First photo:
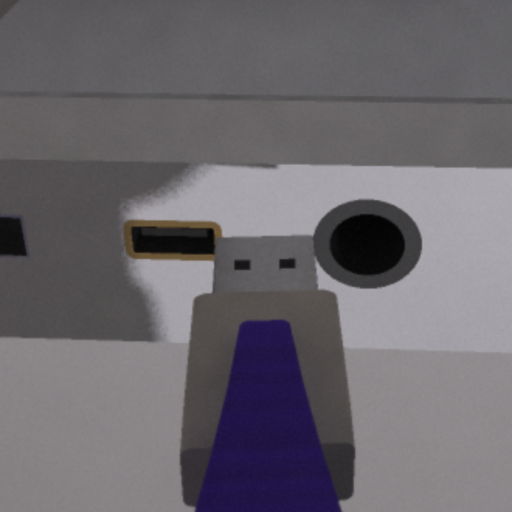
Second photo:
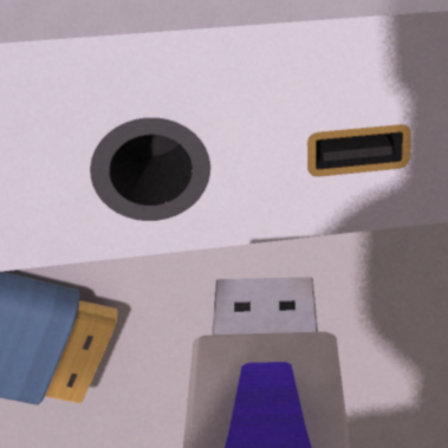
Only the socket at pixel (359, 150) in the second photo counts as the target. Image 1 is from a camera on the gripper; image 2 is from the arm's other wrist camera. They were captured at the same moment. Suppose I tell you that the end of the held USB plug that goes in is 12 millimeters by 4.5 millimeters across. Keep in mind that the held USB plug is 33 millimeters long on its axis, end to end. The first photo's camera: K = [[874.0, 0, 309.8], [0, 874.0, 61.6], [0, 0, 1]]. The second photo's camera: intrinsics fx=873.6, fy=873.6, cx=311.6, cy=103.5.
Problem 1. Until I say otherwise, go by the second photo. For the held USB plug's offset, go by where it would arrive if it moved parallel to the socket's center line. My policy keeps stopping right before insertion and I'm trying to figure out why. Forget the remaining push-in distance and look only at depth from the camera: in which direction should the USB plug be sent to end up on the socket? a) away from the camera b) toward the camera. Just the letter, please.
b
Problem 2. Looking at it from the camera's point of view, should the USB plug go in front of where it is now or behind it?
front
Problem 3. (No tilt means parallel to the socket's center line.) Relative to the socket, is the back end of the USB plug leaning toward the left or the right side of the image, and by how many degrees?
Toward the left side, 6 degrees
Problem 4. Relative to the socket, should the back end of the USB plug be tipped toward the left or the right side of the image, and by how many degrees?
Toward the right side, 6 degrees
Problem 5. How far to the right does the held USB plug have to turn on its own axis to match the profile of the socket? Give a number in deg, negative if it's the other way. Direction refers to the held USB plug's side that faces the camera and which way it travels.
-1
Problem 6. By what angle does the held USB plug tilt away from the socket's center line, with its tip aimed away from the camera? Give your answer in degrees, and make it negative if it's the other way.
2
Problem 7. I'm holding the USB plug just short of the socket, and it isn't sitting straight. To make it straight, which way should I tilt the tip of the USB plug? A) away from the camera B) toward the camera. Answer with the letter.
B
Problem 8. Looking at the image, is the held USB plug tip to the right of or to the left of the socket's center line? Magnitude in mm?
17.4 mm left
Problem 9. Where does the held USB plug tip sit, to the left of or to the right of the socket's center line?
Left
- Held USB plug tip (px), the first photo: (264, 249)
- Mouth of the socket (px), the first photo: (173, 240)
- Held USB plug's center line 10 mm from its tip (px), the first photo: (265, 304)
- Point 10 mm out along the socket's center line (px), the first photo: (158, 285)
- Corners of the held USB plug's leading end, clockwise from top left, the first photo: (215, 236), (312, 233), (312, 262), (216, 265)
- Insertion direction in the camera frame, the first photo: [0.06, -0.42, 0.90]
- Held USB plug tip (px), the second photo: (264, 291)
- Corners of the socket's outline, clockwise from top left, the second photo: (315, 139), (403, 131), (402, 161), (315, 169)
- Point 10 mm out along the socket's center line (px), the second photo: (376, 187)
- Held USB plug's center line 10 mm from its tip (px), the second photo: (265, 346)
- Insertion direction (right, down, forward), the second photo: [-0.17, -0.43, 0.89]
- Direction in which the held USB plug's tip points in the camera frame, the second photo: [-0.06, -0.43, 0.90]
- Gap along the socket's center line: 15.1 mm
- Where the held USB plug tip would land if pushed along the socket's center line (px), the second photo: (251, 225)
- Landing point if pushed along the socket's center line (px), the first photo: (275, 183)
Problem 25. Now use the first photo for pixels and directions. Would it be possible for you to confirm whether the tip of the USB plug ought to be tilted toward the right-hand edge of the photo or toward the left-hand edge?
It ought to be tilted toward the right-hand edge.
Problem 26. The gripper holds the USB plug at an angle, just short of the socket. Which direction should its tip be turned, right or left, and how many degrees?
Right, 6 degrees
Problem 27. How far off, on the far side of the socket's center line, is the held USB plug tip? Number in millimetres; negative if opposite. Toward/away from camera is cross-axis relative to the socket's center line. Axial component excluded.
-13.8
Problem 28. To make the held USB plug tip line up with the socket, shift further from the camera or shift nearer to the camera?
Further
